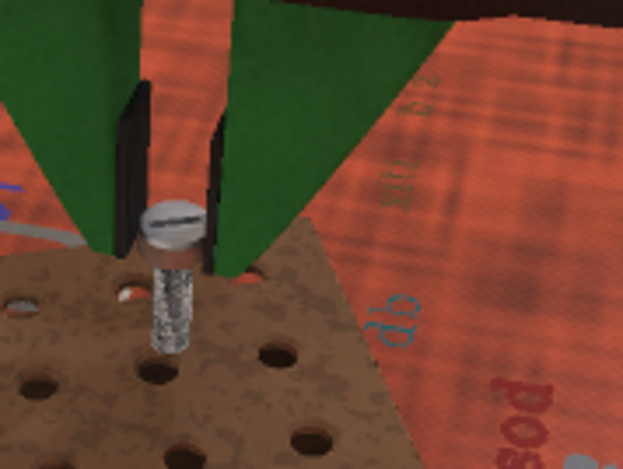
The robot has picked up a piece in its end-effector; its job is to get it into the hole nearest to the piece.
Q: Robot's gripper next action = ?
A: Shift the piece 2 mm left and 5 mm towards the camera. Then slide it straight in.
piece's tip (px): (169, 342)
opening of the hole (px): (158, 366)
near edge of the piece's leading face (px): (169, 355)
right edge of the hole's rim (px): (178, 367)
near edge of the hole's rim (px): (157, 380)
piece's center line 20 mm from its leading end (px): (174, 244)

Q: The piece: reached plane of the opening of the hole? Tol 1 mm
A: yes
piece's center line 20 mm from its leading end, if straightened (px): (174, 243)
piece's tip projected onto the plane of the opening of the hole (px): (169, 343)
